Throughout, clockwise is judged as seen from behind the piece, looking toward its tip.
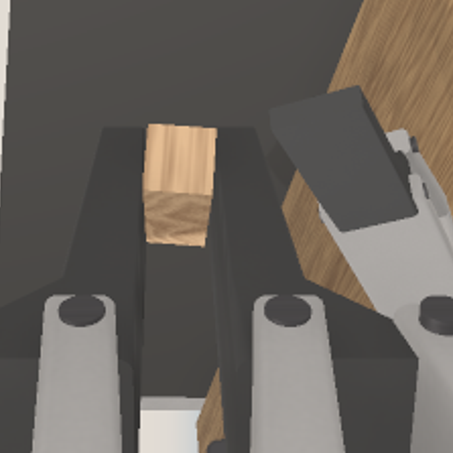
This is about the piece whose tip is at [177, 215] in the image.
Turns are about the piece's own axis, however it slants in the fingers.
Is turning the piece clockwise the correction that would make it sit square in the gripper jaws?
no
